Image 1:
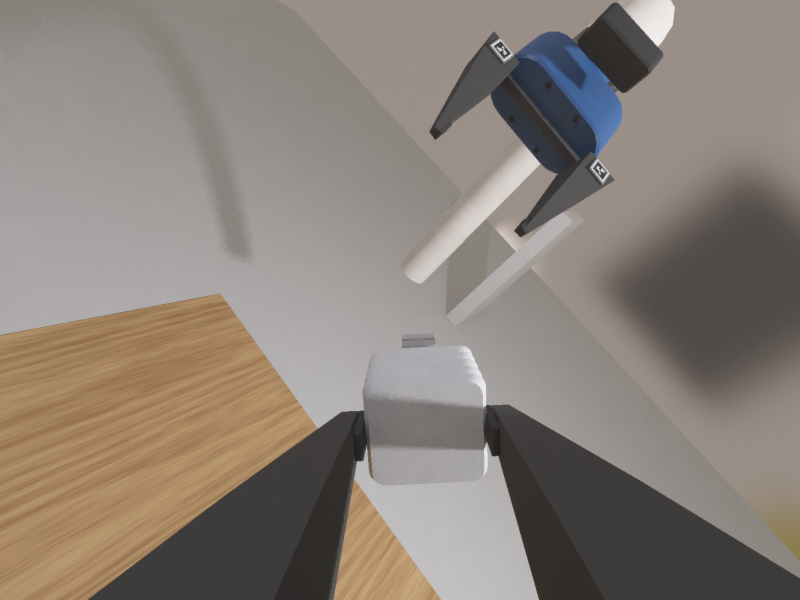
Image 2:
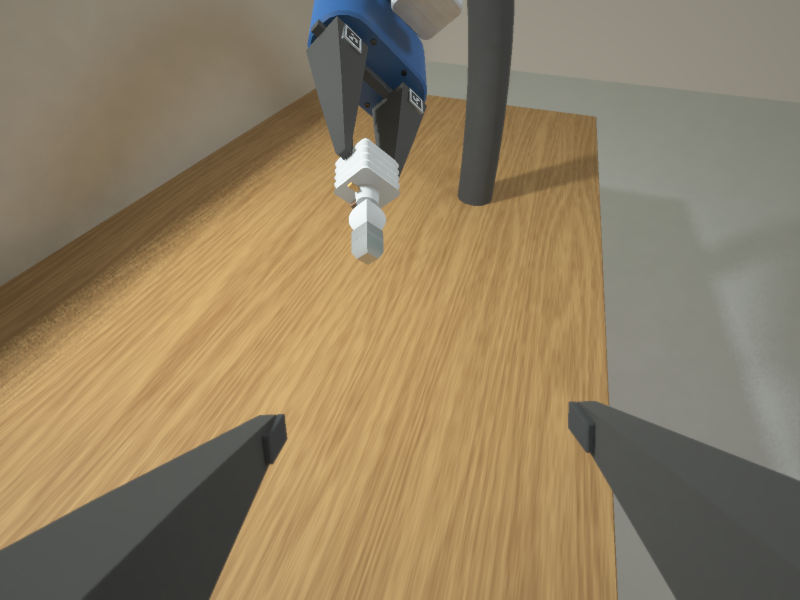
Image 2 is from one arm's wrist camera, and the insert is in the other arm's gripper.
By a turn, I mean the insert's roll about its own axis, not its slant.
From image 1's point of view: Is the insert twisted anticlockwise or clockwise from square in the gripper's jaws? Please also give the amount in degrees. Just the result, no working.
0.0°
